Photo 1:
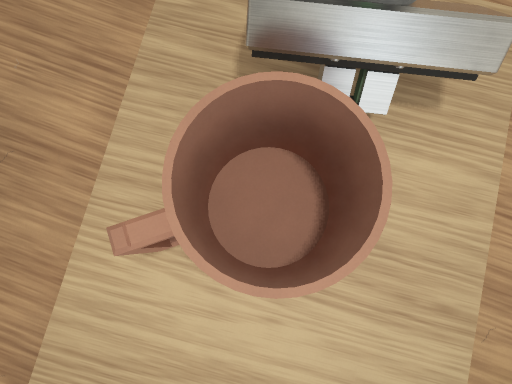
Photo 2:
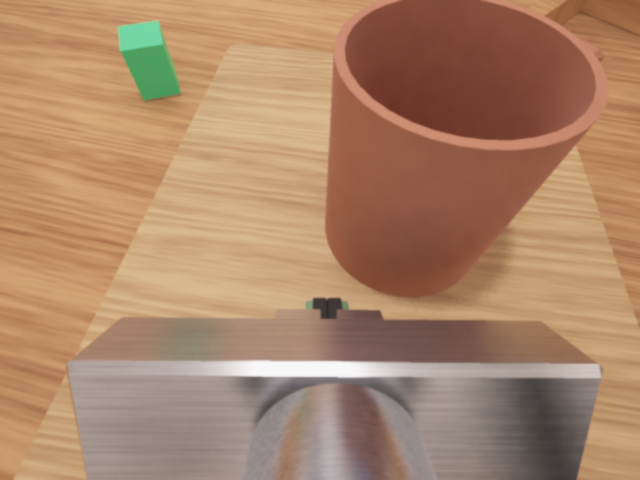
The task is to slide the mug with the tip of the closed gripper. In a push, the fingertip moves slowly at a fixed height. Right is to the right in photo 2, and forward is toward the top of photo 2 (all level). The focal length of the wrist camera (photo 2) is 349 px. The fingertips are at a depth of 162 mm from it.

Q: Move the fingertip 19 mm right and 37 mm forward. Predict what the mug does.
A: It slides, and turns clockwise by about 5° (seen from above).

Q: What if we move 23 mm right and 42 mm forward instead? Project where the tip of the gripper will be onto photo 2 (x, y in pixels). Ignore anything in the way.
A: [369, 235]
